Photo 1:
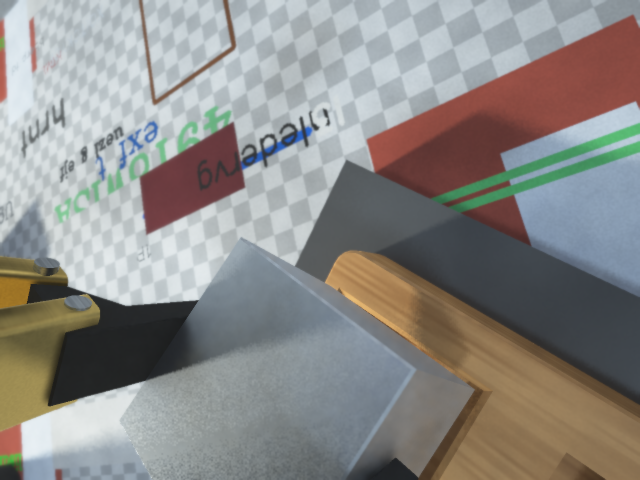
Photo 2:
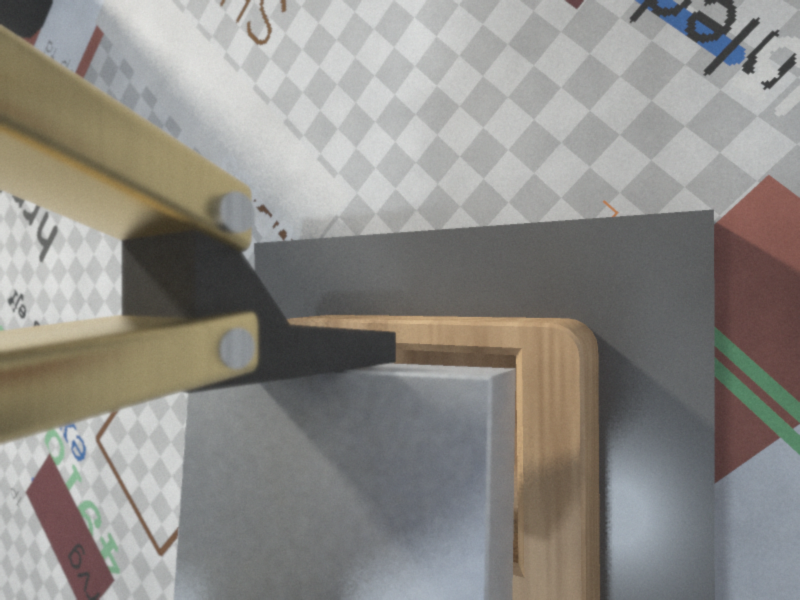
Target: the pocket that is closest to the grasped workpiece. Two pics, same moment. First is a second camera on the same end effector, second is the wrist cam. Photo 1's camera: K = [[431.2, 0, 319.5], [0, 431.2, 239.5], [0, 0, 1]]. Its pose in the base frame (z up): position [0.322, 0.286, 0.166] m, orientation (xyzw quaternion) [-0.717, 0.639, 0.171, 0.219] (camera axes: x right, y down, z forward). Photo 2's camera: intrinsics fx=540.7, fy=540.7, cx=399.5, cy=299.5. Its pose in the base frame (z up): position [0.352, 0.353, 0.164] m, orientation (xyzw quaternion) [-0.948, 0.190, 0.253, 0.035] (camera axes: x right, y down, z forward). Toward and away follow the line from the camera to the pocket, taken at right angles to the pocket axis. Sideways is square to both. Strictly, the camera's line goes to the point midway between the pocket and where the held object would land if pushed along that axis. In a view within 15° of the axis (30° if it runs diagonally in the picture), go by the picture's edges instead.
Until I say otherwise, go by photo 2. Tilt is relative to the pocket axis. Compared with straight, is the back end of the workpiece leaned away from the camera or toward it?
Toward the camera

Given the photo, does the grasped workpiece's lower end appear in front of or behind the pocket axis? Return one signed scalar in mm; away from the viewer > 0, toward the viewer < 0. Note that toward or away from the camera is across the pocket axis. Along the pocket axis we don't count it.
-4.5

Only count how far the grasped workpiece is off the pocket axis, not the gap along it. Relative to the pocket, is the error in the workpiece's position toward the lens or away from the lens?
Toward the lens

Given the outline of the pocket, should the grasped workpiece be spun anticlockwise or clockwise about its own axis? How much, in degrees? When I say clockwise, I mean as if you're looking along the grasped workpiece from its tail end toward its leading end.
0°
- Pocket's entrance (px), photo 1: [366, 408]
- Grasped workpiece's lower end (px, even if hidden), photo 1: [344, 408]
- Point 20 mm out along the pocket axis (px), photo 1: [334, 425]
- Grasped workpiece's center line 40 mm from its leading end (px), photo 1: [248, 400]
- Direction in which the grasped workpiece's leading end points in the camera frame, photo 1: [0.50, 0.35, 0.79]
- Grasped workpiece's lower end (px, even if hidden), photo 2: [401, 475]
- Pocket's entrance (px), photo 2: [420, 448]
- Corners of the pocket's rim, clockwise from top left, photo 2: [339, 347], [513, 356], [515, 567], [342, 524]
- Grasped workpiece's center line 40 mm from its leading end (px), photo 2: [325, 533]
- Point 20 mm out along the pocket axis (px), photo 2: [378, 472]
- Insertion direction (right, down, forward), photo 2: [0.49, -0.03, 0.87]
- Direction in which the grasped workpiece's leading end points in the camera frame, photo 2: [0.28, 0.10, 0.95]
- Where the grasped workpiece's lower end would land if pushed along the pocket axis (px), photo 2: [439, 451]
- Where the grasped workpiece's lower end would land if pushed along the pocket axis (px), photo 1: [375, 393]

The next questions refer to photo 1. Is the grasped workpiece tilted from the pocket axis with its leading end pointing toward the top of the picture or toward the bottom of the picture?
Down

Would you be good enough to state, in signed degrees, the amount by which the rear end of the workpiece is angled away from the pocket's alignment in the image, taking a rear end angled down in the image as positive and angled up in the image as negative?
-13°
